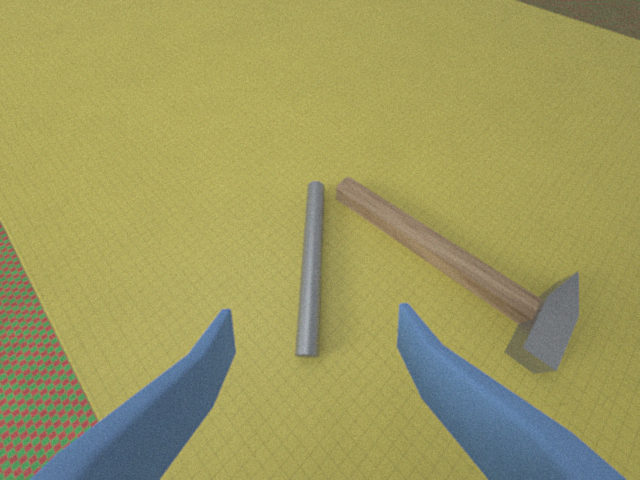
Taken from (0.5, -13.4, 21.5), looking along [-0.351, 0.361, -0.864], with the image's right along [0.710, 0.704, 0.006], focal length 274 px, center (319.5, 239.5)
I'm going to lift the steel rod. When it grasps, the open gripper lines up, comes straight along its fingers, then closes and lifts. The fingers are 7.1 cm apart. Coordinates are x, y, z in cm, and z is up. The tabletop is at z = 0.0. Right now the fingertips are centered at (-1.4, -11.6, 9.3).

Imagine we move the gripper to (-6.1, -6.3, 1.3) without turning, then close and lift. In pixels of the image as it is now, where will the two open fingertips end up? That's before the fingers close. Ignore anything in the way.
(278, 263) and (365, 260)

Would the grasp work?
Yes.

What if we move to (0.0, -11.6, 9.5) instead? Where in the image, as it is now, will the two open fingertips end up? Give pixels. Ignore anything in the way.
(251, 354) and (425, 348)

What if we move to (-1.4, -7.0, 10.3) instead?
(309, 253) and (462, 249)

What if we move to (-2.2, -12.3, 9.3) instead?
(208, 330) and (372, 325)

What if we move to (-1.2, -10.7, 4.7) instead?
(269, 340) and (390, 335)
